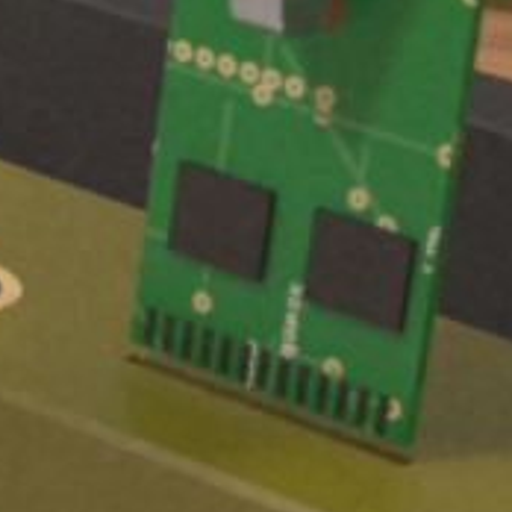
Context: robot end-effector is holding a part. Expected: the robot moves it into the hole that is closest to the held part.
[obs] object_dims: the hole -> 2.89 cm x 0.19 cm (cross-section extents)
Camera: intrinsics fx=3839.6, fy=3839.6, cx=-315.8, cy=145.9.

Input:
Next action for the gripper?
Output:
It's lined up and straight, so slide it straight in.
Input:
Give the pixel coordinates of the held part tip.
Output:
(268, 392)
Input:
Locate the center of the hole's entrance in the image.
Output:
(265, 408)
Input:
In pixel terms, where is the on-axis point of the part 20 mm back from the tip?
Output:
(300, 173)
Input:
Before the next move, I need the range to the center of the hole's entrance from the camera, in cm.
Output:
33.5 cm
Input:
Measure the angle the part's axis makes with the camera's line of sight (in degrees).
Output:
68
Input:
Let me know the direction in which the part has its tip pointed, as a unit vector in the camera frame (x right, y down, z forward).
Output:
[-0.08, 0.94, 0.33]
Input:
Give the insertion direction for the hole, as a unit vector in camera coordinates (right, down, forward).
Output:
[-0.08, 0.94, 0.32]
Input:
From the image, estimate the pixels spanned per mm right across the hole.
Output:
11.8
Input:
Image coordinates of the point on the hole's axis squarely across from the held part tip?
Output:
(267, 391)
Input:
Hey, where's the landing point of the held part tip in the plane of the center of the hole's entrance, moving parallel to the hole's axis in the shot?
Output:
(266, 408)
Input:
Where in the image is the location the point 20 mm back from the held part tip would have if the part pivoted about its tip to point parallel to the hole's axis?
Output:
(299, 172)
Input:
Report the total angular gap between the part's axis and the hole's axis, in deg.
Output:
0
